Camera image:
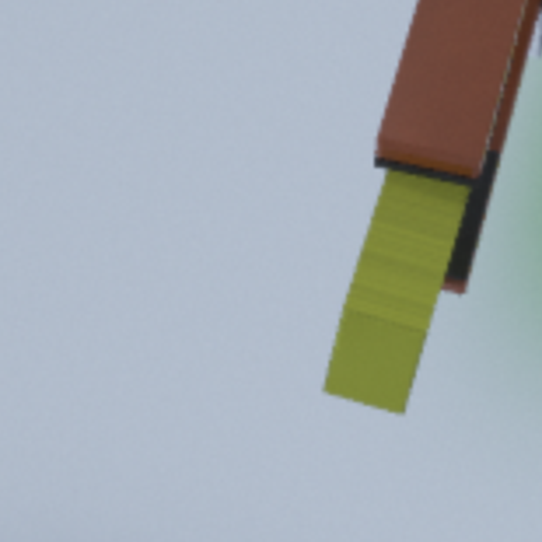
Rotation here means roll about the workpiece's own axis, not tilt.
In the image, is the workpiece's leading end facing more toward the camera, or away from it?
toward
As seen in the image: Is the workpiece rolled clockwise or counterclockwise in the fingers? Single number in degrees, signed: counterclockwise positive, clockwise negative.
-6
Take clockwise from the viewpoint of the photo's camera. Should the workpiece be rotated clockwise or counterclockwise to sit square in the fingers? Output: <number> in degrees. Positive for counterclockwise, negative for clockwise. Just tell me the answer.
6
